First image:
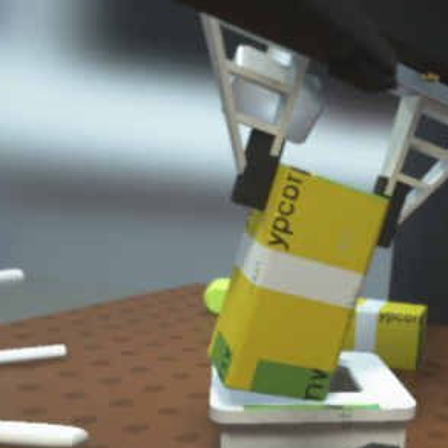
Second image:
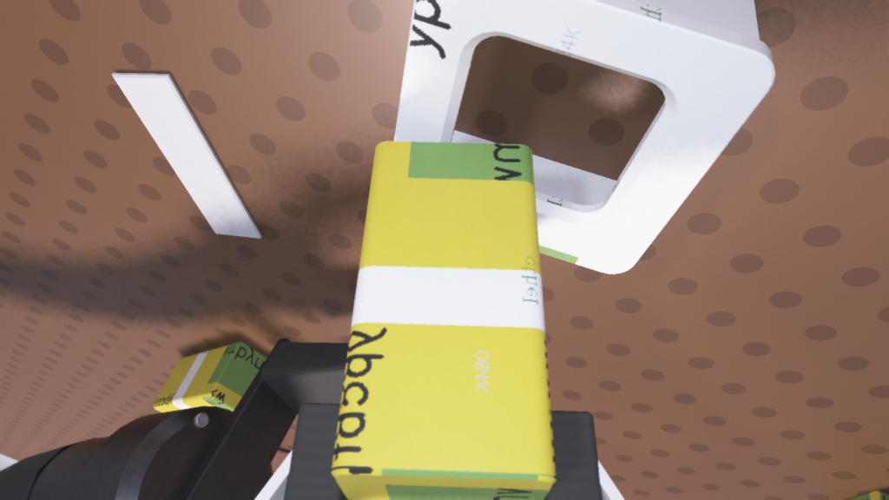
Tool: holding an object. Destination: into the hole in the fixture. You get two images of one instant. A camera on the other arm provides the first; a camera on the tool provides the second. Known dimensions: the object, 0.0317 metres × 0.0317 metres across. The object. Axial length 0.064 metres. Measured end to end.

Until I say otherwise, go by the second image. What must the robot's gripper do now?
Tilt the object's rear end 13 degrees to the left and 2 degrees nearer to the camera, pivoting on its tip. Roll it 10 degrees clockwise, as seen from its rear end. Move the object 15.4 mm to the right and 17.2 mm nearer to the camera. Then slide it straight in.
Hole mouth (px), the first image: (305, 373)
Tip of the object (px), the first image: (265, 377)
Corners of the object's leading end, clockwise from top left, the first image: (208, 352), (298, 368), (325, 403), (223, 387)
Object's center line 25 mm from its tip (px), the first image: (288, 301)
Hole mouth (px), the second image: (544, 141)
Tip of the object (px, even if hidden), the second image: (452, 192)
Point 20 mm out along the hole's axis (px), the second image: (528, 213)
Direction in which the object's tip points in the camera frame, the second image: [0.03, -0.82, 0.57]
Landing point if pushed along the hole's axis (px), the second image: (457, 179)
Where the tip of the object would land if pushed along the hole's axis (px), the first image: (264, 390)
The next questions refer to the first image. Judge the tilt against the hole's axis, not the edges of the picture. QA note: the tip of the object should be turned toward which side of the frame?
Right
